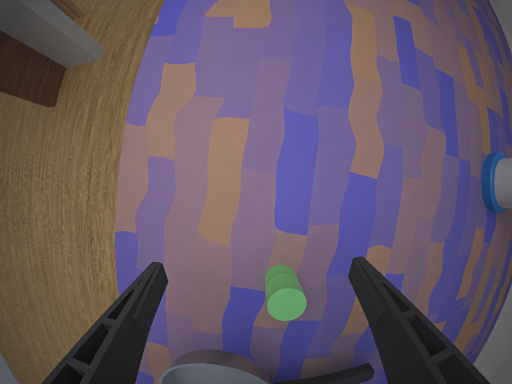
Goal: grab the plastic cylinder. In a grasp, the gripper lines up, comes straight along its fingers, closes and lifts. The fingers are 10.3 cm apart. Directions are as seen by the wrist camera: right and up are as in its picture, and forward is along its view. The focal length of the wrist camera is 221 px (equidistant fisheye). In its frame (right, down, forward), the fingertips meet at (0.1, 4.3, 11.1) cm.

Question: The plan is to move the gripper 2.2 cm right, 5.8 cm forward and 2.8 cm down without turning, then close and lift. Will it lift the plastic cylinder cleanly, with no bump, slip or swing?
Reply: Yes.

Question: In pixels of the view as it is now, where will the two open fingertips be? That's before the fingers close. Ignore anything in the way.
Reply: (221, 281) and (343, 274)

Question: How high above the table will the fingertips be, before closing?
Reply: 2.9 cm

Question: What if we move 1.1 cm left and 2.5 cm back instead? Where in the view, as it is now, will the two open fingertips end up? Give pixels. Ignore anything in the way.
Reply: (126, 286) and (350, 287)
